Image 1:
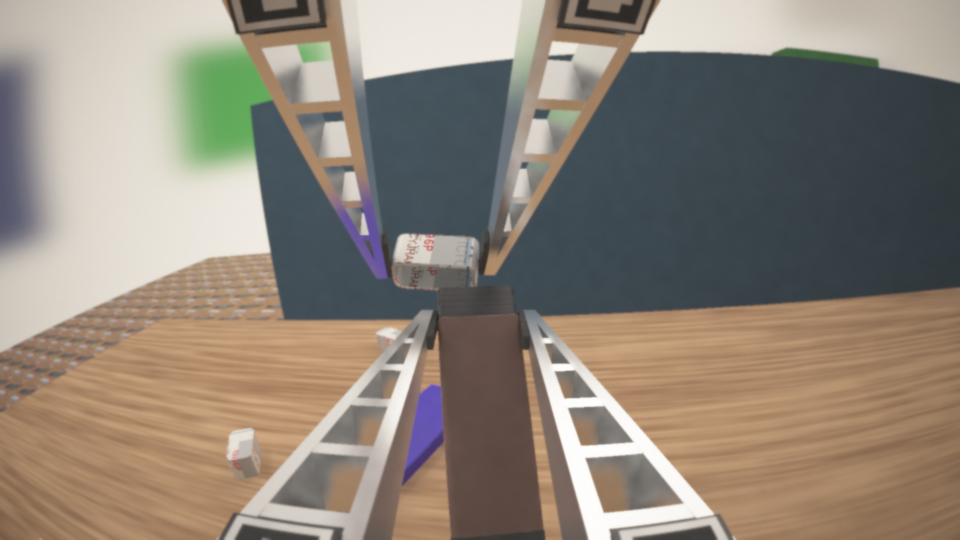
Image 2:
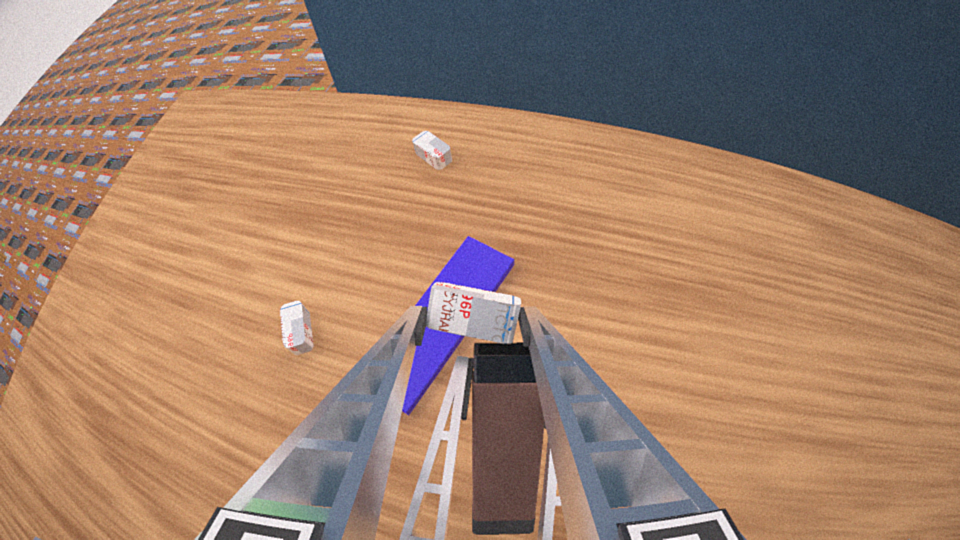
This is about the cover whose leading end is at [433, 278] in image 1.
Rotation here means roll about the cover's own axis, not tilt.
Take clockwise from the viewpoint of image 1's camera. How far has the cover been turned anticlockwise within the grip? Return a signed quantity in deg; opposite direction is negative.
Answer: 5
